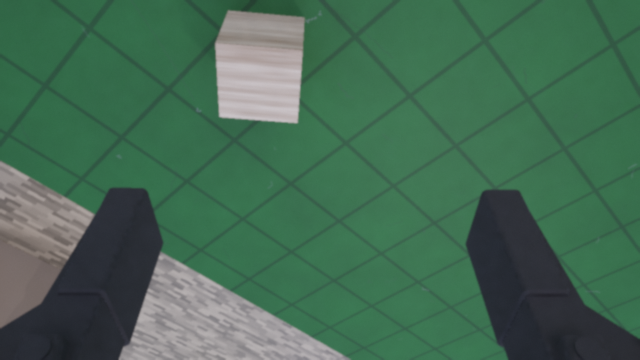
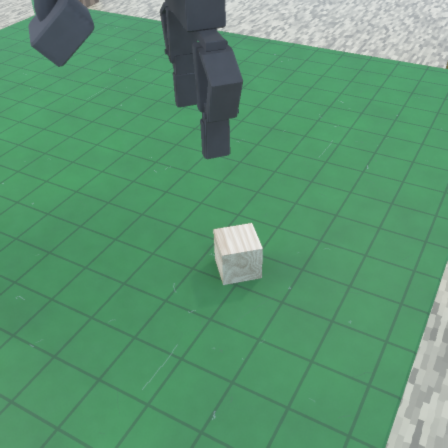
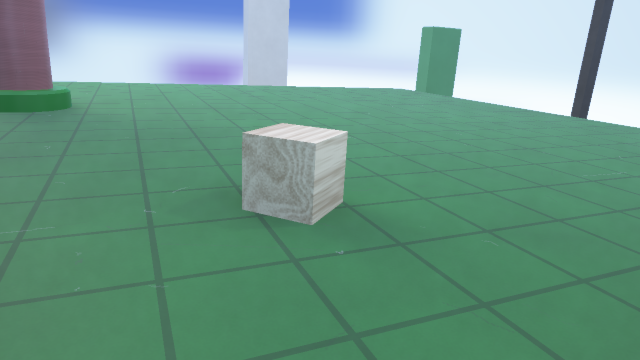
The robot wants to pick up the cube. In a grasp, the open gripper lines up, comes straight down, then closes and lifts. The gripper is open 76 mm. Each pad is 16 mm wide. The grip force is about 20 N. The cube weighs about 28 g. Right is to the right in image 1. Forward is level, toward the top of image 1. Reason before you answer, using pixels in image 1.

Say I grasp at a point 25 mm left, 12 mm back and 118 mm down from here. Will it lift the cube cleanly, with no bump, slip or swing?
Open fingertips: (176, 49) and (345, 50)
Their height above the table: 20 mm
Way in: clear.
The fingers overlap it by 16 mm from their tips.
Width at the pads: 36 mm
Once gripped, the pads press on it head-on.
Weight: about 28 g
Center of mass: (262, 66), 10 mm horizontally from the middle of where it's gripped
The pads can hold that.
Answer: Yes
